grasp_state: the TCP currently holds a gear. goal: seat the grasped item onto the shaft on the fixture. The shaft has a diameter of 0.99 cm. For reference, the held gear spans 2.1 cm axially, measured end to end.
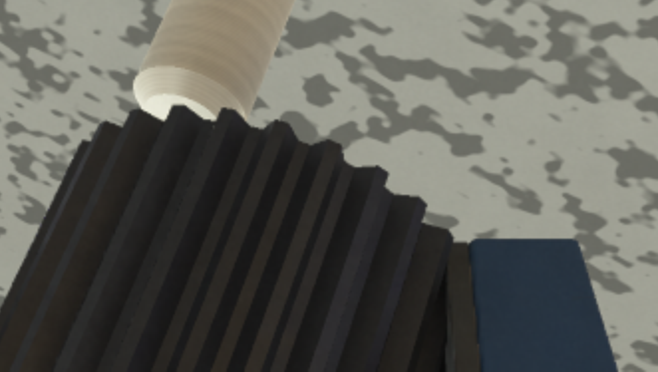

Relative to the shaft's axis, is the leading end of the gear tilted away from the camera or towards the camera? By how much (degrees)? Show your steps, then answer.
If it were straight, the gear would be seen about 62° from end-on
It's seen about 61° from end-on
Its rear end leans 62 - 61 = 1° towards the camera, so its leading end points away from the camera
Final answer: 1° away

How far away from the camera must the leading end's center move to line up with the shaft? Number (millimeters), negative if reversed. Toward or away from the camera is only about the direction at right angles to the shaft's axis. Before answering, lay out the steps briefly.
Leading end at (266, 236), shaft at (182, 119)
Gap along the axis ≈ 12.2 mm
Pushed straight on, it lands at (316, 103)
Its miss has a component of 65.0 px towards the camera
Scale that way ≈ 6.63 px/mm
Offset = 65.0 / 6.63 = 9.8 mm
Final answer: 9.8
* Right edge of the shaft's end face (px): (220, 134)
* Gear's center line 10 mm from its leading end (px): (220, 357)
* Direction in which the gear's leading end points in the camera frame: [0.28, -0.68, 0.68]
